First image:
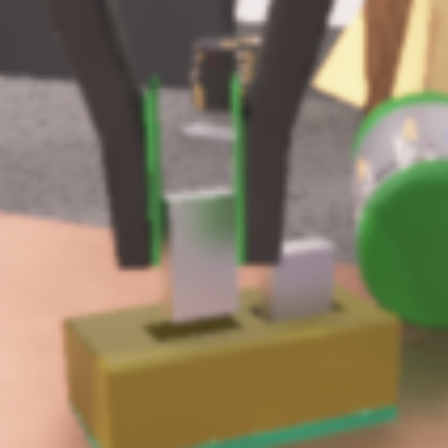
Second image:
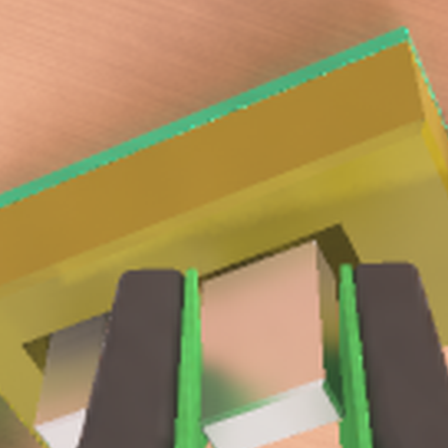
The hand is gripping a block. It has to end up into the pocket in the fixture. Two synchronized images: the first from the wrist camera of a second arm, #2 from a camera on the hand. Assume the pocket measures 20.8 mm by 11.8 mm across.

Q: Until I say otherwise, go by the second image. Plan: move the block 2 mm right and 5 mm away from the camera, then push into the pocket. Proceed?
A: Yes. It's already straight, so go ahead.
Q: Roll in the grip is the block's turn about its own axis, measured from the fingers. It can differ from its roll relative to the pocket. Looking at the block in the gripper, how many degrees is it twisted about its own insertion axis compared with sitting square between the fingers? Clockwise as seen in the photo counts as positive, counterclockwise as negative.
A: -23°
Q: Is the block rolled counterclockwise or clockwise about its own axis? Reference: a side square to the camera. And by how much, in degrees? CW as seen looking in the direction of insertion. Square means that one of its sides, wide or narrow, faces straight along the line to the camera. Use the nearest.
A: Counterclockwise, 24°
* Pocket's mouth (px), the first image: (192, 326)
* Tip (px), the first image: (200, 314)
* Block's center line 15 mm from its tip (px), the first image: (199, 248)
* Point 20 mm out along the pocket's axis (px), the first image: (189, 241)
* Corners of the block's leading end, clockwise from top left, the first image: (166, 315), (225, 306), (235, 313), (174, 323)
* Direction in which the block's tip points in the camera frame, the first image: [0.04, 0.93, 0.35]
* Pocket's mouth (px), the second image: (284, 284)
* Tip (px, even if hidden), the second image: (268, 277)
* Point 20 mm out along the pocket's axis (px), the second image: (288, 385)
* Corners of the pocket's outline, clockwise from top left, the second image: (193, 278), (340, 222), (374, 289), (232, 341)
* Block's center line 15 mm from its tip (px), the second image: (270, 353)
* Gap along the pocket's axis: 5 mm
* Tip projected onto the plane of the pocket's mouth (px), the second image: (268, 256)
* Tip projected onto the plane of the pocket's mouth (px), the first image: (201, 333)
